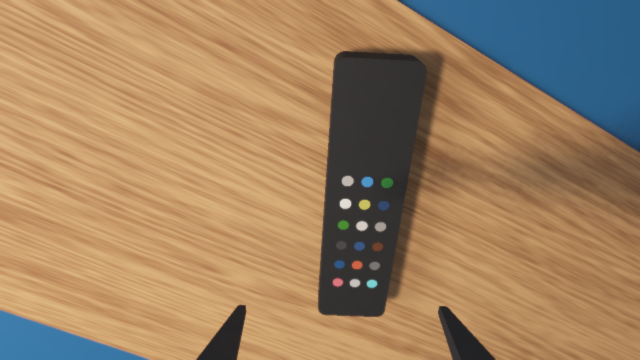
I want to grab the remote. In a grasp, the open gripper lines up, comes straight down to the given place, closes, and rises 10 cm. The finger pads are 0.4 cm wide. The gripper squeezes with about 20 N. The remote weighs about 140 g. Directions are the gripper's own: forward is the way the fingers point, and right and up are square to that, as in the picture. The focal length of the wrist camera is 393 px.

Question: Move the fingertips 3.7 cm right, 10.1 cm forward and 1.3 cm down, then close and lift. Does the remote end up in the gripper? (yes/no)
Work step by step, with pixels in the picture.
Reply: Open fingertips: [331, 205] and [450, 205]
Their height above the table: 1.3 cm
Way in: a finger hits the remote at [331, 212].
Answer: no
